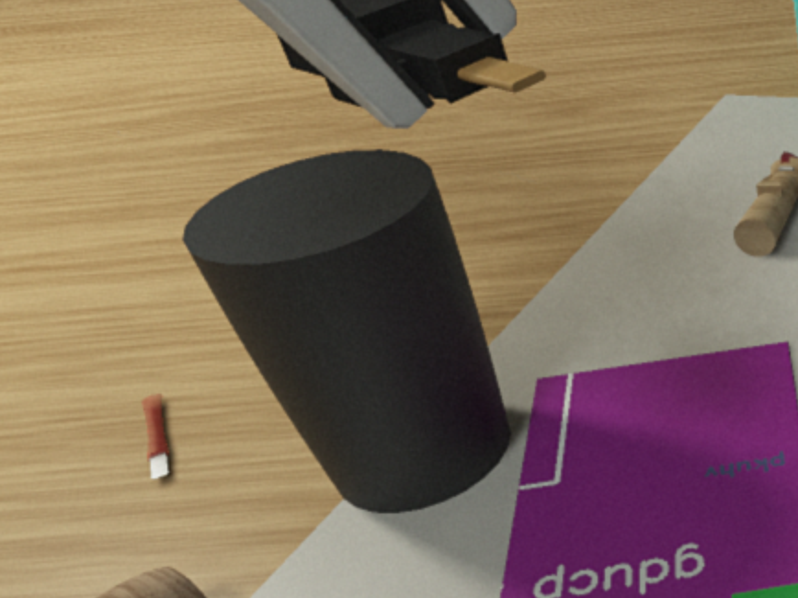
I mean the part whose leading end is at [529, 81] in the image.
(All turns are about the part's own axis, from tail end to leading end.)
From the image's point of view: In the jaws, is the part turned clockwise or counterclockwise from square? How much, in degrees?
Clockwise, 19°
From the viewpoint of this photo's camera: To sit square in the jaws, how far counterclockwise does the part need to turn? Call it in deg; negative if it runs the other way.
19
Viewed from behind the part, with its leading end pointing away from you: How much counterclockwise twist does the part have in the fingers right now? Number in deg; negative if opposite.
19
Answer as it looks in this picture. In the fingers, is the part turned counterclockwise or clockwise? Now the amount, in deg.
Clockwise, 19°
